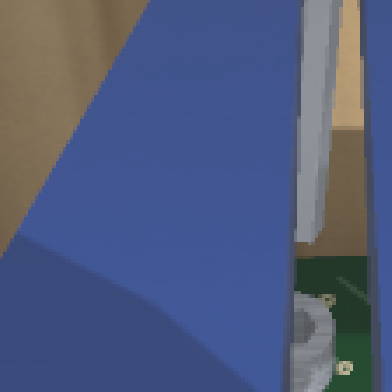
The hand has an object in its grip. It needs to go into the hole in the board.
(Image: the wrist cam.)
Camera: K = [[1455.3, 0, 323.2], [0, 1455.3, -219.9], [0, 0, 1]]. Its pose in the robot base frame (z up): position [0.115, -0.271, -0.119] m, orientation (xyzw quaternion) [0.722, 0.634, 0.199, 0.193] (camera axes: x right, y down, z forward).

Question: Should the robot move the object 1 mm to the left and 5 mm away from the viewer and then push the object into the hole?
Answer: No. That move goes the wrong way. Swing the object's back end 3 deg to the left, pivoting on its tip. Turn it 3 deg anticlockwise, as seen from its back end. Move the object 1 mm to the left and 5 mm toward the viewer. Then slide it straight in.
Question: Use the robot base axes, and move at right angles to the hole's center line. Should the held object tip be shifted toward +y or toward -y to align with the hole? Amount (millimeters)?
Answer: -y, 1 mm
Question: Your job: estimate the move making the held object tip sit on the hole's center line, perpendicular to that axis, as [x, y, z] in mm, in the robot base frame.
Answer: [-0.1, -1.0, 4.8]
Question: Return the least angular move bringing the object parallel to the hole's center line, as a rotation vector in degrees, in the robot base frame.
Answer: [0, -2, 3]
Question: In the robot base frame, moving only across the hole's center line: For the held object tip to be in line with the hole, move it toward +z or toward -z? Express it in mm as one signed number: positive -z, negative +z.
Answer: -5
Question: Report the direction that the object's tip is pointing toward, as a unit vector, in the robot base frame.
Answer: [0.98, -0.17, -0.03]
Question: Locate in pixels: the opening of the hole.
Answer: [293, 326]
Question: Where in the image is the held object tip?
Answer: [301, 228]
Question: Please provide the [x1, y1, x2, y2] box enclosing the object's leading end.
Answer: [281, 213, 321, 244]
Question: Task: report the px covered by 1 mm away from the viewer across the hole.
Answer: 8.9
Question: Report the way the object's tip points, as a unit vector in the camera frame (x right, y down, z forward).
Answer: [-0.06, 0.83, 0.55]
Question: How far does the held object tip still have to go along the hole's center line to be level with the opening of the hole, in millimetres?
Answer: 8 mm
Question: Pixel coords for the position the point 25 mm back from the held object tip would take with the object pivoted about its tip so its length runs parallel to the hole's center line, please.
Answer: [300, 30]
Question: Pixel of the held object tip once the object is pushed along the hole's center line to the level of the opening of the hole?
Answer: [302, 285]
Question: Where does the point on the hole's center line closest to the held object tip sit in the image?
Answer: [292, 269]
